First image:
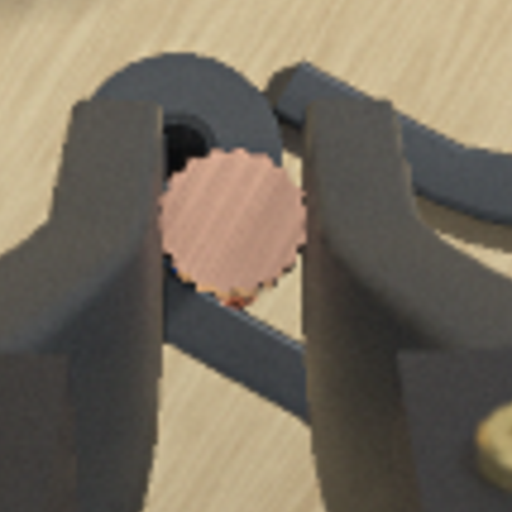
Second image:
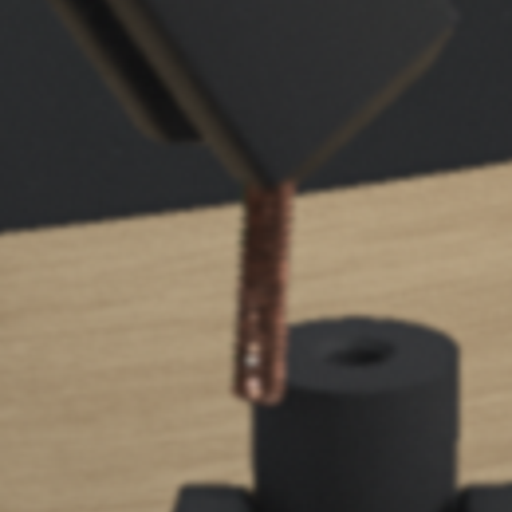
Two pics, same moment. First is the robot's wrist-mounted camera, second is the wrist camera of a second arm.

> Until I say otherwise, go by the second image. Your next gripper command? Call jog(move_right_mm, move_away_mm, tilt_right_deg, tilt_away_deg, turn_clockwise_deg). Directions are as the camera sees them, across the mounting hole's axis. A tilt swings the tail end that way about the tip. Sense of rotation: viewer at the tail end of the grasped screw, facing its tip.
jog(7.6, 9.7, -4, -3, 0)
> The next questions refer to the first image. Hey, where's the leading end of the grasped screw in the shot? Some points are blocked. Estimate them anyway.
(237, 286)
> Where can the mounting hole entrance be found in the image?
(177, 151)
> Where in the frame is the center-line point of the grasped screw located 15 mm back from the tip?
(235, 255)
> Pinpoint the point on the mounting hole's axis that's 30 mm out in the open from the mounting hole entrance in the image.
(162, 88)
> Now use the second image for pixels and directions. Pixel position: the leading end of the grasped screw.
(255, 395)
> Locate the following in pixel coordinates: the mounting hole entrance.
(354, 351)
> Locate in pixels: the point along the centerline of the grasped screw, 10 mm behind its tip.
(263, 264)
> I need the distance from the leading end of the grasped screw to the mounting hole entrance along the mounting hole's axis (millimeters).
0
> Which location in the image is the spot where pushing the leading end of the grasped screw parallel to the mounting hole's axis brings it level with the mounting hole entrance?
(255, 399)
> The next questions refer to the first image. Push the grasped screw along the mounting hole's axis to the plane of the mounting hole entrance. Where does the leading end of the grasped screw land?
(237, 287)
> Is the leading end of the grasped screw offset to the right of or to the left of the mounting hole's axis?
Right
